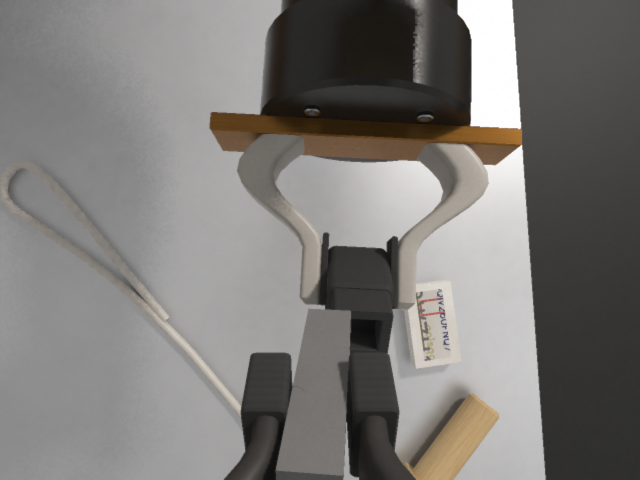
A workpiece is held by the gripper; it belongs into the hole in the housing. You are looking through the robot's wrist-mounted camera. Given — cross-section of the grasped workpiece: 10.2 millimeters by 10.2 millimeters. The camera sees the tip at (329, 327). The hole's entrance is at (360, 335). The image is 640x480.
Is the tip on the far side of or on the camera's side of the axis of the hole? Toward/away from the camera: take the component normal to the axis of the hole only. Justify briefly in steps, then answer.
Tip at (329, 327), hole at (360, 335)
Gap along the axis ≈ 12.3 mm
Pushed straight in, it lands at (329, 297)
Its miss has a component of 38.7 px towards the camera
Scale that way ≈ 2.9 px/mm
Offset = 38.7 / 2.9 = 13.3 mm
So: camera's side
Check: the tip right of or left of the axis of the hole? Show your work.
Tip at (329, 327), hole at (360, 335)
Gap along the axis ≈ 12.3 mm
Pushed straight in, it lands at (329, 297)
Its miss has a component of 29.5 px left
Scale that way ≈ 3.68 px/mm
Offset = 29.5 / 3.68 = 8.0 mm
So: left
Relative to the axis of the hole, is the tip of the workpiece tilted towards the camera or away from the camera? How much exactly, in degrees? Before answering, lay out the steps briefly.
If it were straight, the workpiece would be seen about 40° from end-on
It's seen about 35° from end-on
Its back end leans 40 - 35 = 5° towards the camera, so its tip points away from the camera
So: away, 5°
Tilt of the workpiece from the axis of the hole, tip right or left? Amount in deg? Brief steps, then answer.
Tip at (329, 327)
30 mm back along its center line: (318, 421)
If it were straight, that would be at (328, 432)
The difference has a component of 9.4 px left
At about 5.39 px/mm, that's 9.4 / 5.39 = 1.7 mm
Its back end leans asin(1.7 / 30) = 3° that way, so its tip points right
So: right, 3°
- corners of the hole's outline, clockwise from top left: (343, 319), (381, 321), (377, 350), (340, 348)
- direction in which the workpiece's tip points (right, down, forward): [0.09, -0.40, 0.91]
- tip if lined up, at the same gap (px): (363, 367)
